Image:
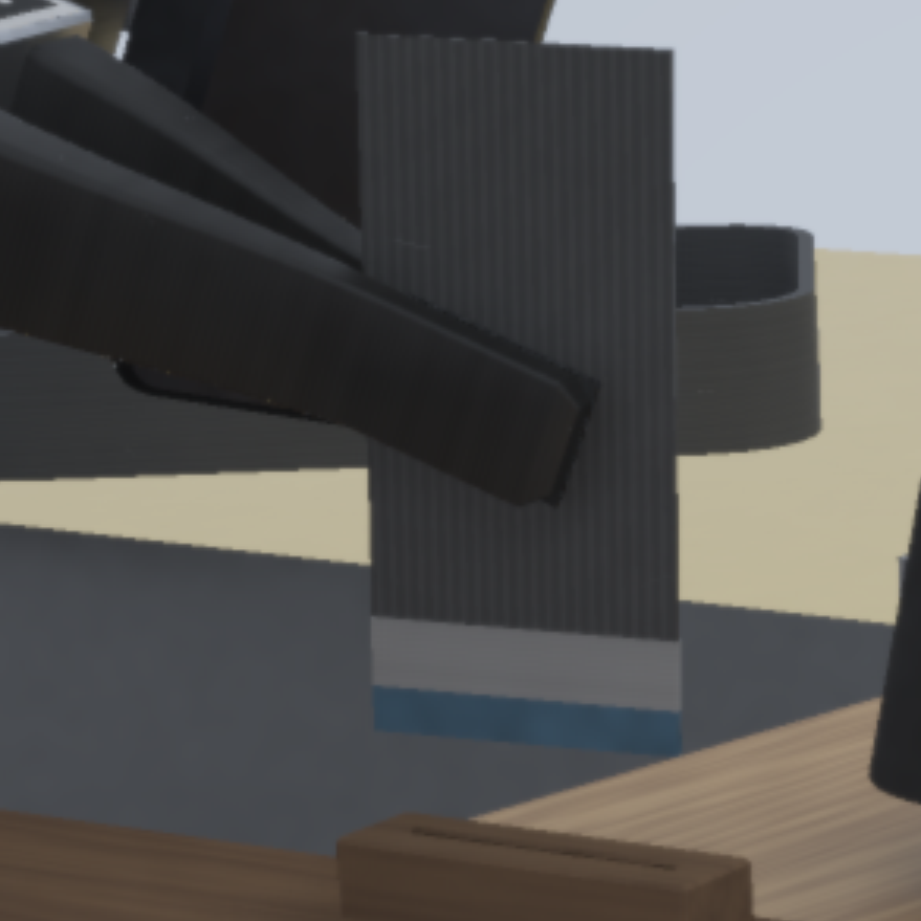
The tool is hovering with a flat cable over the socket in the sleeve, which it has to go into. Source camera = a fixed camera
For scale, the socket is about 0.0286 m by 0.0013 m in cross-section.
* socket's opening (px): [540, 847]
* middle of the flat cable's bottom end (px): [526, 742]
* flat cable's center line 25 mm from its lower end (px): [521, 454]
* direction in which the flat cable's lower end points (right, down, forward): [-0.02, 0.97, 0.25]
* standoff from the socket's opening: 10 mm
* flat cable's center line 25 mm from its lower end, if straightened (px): [508, 454]
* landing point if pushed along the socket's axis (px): [533, 852]
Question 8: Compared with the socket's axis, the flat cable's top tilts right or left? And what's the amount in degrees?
2° right
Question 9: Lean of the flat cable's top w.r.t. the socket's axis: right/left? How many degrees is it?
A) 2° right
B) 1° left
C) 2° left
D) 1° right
A
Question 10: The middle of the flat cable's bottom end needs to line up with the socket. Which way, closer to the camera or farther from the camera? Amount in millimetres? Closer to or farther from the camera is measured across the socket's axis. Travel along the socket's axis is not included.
1 mm farther
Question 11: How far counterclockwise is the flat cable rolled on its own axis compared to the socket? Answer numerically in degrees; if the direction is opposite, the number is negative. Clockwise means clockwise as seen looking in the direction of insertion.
13
